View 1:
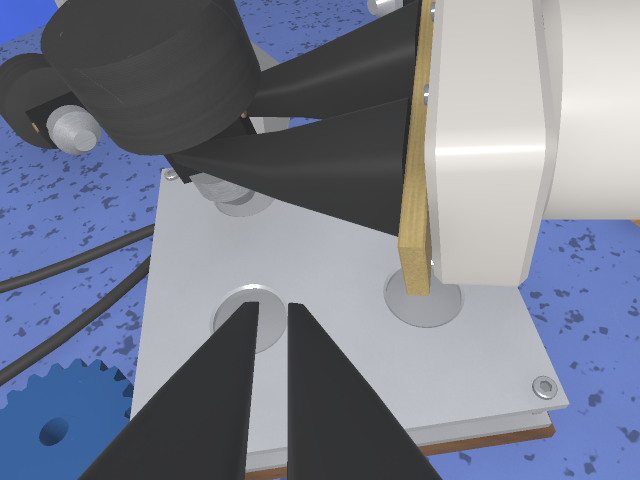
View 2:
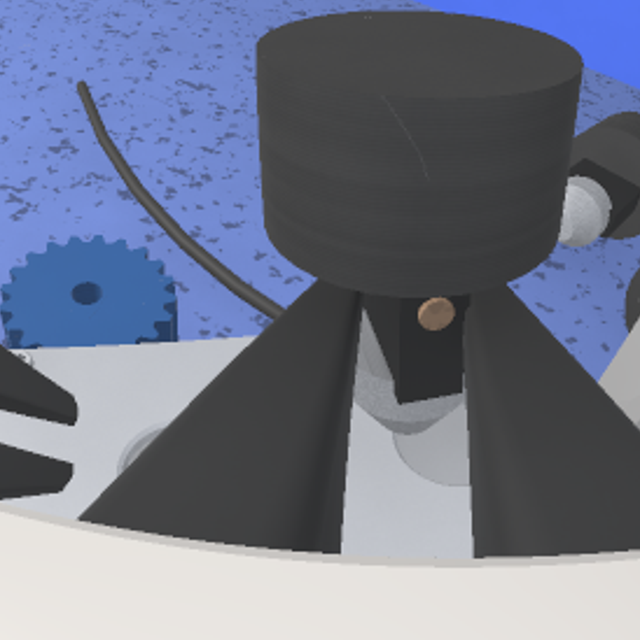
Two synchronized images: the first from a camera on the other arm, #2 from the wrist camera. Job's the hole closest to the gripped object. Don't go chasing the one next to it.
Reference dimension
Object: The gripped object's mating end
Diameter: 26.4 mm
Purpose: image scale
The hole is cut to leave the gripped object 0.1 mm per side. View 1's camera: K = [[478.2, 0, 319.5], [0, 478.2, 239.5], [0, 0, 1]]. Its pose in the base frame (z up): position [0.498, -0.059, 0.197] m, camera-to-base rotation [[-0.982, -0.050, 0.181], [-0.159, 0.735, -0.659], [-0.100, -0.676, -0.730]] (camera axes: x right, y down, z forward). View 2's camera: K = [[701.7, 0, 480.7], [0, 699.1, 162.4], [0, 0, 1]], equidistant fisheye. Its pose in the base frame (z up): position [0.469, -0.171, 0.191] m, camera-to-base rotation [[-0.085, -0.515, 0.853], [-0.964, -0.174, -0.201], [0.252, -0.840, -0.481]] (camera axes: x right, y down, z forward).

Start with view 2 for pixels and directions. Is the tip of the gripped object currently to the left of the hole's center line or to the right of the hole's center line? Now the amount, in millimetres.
left, 11.2 mm

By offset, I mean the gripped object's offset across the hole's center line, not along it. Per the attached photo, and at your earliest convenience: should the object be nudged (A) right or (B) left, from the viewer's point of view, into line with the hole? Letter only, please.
A

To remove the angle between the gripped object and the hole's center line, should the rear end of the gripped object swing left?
no

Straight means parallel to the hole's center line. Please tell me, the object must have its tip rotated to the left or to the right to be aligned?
To the left.

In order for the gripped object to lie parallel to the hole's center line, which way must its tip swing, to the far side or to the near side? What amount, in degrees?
far side, 6.5°

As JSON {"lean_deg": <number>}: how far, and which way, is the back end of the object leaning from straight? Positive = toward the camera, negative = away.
{"lean_deg": -6.5}

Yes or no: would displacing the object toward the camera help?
No

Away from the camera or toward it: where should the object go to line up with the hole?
Away from it
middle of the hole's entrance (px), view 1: [245, 192]
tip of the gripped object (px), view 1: [240, 193]
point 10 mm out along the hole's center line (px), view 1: [240, 175]
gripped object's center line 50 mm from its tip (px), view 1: [182, 94]
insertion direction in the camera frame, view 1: [0.09, 0.61, 0.78]
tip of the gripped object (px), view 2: [406, 414]
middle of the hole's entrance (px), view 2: [453, 435]
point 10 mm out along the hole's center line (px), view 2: [459, 410]
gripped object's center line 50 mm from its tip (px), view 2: [412, 211]
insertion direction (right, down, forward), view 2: [-0.18, 0.84, 0.51]
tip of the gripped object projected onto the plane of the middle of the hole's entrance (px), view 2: [400, 447]
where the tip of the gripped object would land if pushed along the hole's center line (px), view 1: [247, 213]
